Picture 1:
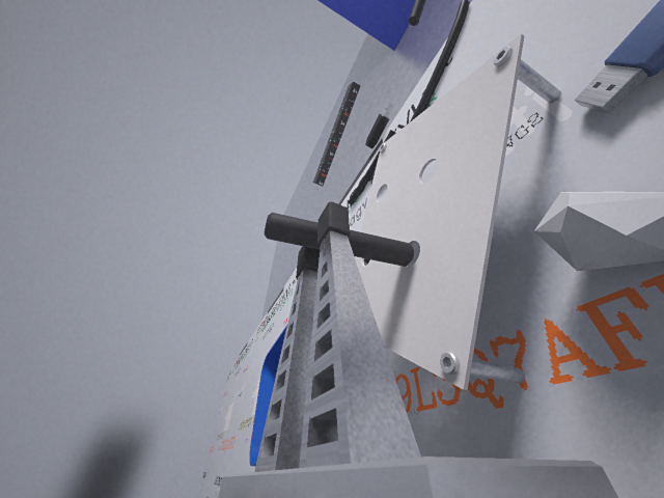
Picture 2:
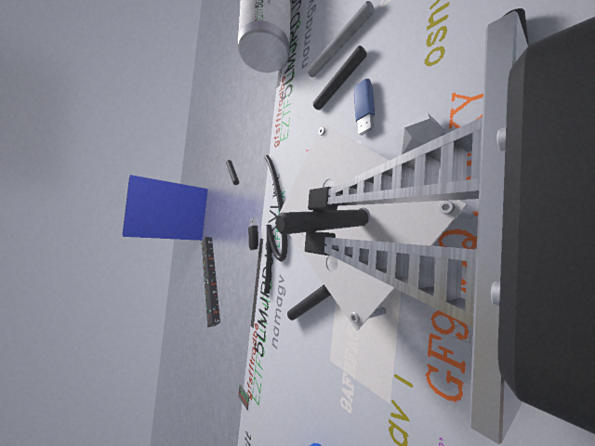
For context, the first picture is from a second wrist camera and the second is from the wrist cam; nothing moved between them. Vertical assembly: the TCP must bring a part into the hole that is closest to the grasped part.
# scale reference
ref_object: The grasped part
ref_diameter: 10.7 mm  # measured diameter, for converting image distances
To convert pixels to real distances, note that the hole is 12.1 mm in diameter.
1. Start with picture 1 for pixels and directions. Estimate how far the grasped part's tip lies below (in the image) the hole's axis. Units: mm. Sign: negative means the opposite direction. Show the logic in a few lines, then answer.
Leading end at (409, 255), hole at (410, 253)
Gap along the axis ≈ 0.8 mm
Pushed straight in, it lands at (410, 255)
Its miss has a component of 2.2 px down in the image
Scale that way ≈ 2.25 px/mm
Offset = 2.2 / 2.25 = 1.0 mm
Answer: 1.0

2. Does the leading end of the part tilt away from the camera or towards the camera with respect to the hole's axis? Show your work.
If it were straight, the part would be seen about 54° from end-on
It's seen about 61° from end-on
Its rear end leans 61 - 54 = 7° away from the camera, so its leading end points towards the camera
Answer: towards

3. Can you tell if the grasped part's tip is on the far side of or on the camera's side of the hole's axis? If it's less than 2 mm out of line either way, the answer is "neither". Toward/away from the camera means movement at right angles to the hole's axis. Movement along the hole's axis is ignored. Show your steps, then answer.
Picture 1: leading end at (409, 255), hole at (410, 253)
Picture 2: leading end at (362, 217), hole at (362, 217)
Let g be the gap along the axis, d the offset away from picture 1's camera, and s the offset downward in picture 1
s ≈ 1.0 mm
In picture 1 it looks 0.3 mm out along the axis: 0.81 g + 0.58 d = 0.3
In picture 2 it looks 0.3 mm across the axis (down is positive): 0.76 d + 0.65 s = 0.3
Solving: g = 0.7 mm, d = -0.5 mm
Answer: neither

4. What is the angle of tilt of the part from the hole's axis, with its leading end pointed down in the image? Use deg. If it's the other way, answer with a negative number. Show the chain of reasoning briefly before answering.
Leading end at (409, 255)
50 mm back along its center line: (298, 231)
If it were straight, that would be at (303, 218)
The difference has a component of 14.6 px down in the image
At about 2.56 px/mm, that's 14.6 / 2.56 = 5.7 mm
Its rear end leans asin(5.7 / 50) = 7° that way, so its leading end points up in the image
Answer: -7
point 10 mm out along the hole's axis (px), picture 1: (392, 247)
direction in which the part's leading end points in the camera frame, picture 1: [0.96, 0.19, 0.22]
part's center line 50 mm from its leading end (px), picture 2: (301, 222)
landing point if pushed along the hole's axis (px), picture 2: (363, 217)
